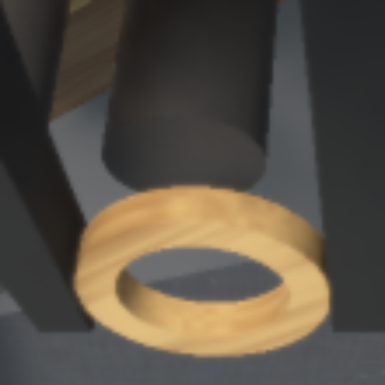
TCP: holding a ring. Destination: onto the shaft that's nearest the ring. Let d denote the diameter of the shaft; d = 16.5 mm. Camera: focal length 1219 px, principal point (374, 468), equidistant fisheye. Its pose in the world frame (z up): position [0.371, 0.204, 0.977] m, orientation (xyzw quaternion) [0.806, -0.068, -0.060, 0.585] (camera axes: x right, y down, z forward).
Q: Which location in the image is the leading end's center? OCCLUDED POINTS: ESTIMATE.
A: (205, 258)
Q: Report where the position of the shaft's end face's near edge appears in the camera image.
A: (187, 115)
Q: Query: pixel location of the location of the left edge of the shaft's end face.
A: (101, 154)
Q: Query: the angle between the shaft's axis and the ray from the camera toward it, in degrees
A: 58°
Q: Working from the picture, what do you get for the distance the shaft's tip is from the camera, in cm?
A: 12.3 cm
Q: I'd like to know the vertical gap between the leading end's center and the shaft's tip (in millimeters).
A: 9.9 mm
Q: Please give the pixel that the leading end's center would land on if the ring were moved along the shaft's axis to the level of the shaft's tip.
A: (213, 172)
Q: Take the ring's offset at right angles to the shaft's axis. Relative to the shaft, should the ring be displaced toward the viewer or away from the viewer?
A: Toward the viewer
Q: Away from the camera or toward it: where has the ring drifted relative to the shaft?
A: Away from it
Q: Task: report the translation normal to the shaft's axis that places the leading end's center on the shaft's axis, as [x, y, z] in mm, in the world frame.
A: [-2.3, 2.6, 0.0]
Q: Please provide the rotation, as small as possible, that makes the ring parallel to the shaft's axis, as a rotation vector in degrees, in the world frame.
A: [5, -1, 0]
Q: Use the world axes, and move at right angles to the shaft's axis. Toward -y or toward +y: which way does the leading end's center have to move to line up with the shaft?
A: +y
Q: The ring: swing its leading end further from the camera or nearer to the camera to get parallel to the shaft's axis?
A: Nearer
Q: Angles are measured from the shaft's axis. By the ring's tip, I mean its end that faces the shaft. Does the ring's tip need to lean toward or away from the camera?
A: It needs to lean toward the camera.
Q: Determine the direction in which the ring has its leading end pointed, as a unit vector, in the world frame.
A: [-0.02, -0.09, -1.00]
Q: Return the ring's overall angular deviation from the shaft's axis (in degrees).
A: 5°
